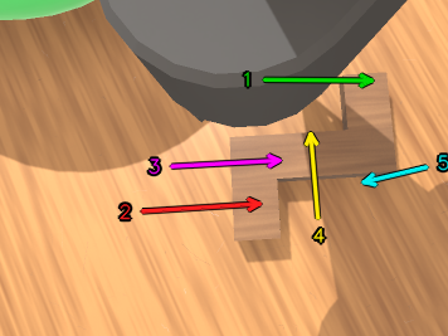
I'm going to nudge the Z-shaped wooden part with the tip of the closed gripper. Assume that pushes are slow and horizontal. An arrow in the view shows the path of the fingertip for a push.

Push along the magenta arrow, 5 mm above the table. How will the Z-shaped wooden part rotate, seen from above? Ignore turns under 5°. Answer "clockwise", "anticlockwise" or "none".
none
